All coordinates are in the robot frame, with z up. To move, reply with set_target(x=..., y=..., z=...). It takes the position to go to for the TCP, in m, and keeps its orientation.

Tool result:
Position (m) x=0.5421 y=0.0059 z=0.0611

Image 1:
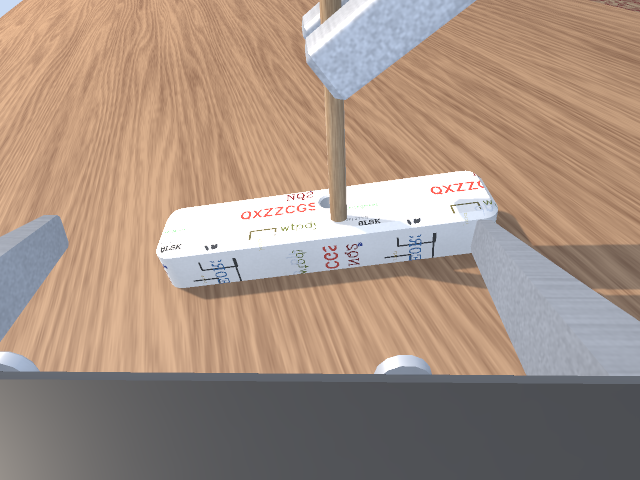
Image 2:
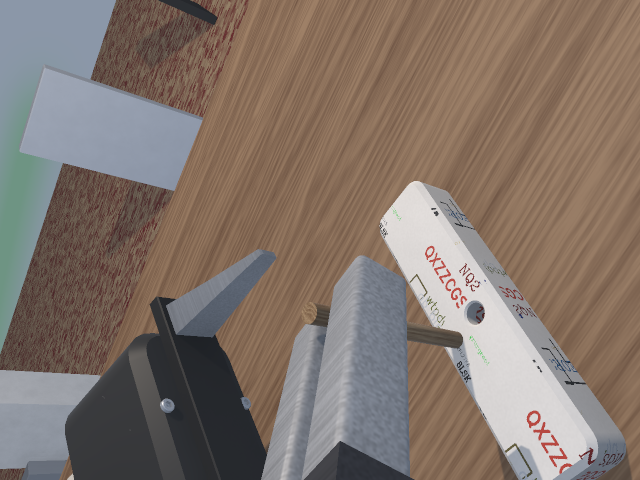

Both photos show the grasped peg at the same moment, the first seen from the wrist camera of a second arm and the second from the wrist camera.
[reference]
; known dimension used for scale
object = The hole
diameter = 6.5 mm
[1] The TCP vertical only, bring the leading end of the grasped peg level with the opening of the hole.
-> set_target(x=0.5421, y=0.0059, z=0.0606)
